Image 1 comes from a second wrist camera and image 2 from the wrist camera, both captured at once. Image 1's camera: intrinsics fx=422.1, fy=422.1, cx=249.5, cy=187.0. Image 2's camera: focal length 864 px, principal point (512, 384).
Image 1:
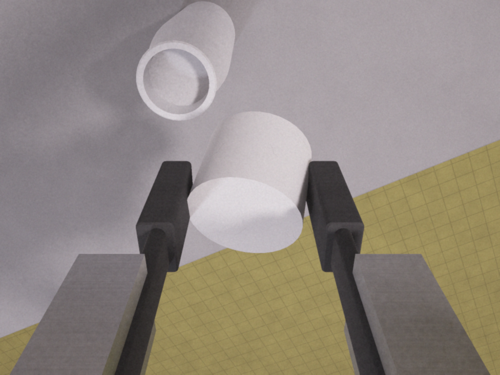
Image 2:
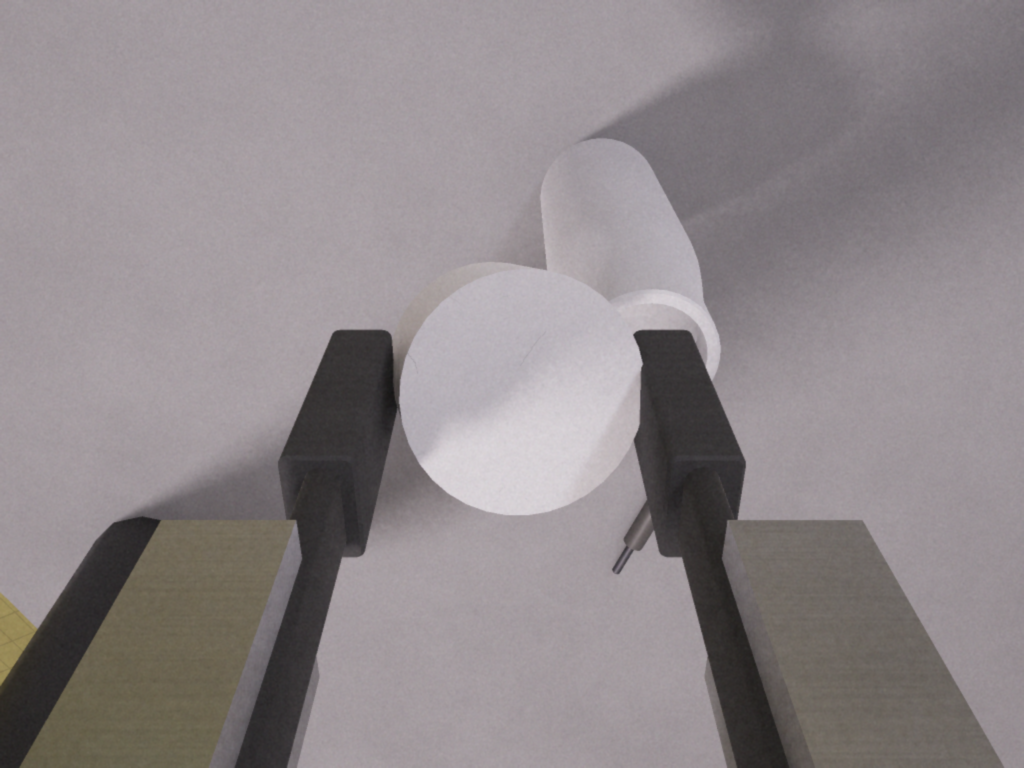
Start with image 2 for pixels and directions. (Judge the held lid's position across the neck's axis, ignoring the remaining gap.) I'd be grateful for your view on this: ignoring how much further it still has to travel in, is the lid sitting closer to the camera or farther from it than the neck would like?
closer
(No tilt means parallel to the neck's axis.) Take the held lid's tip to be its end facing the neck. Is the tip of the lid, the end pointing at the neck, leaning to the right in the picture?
No
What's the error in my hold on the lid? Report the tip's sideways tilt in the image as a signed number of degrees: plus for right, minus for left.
-14°
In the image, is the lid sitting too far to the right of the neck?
No
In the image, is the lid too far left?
Yes
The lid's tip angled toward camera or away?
away
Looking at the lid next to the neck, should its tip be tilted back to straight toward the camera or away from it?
Its tip should be tilted back toward the camera.
